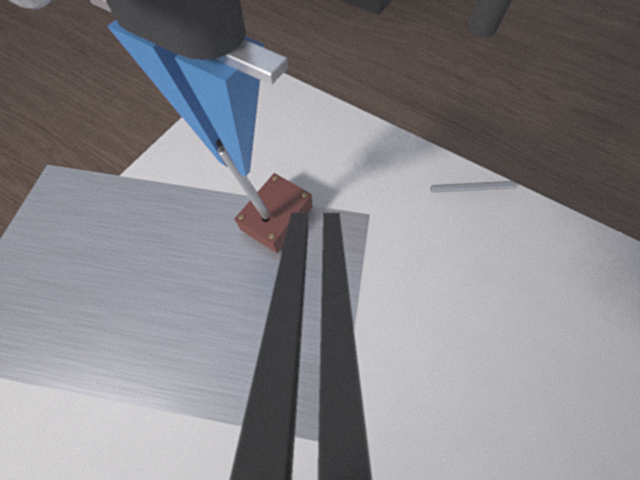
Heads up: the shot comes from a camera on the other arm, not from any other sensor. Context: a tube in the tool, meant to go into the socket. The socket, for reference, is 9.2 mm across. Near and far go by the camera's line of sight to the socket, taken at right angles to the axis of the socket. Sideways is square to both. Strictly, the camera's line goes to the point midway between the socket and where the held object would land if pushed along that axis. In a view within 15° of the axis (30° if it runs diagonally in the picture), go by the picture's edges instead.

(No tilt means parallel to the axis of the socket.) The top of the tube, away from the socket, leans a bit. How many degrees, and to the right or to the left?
8° to the left
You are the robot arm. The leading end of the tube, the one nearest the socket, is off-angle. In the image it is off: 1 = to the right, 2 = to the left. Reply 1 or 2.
1
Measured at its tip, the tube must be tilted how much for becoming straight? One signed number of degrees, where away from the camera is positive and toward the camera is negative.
+8°
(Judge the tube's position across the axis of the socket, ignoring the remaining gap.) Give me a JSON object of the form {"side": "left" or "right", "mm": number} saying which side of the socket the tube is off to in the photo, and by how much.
{"side": "right", "mm": 1.5}
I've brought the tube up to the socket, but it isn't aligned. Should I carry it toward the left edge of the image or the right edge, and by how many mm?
The left edge, 1.5 mm
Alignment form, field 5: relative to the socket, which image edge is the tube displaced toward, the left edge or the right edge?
Right edge
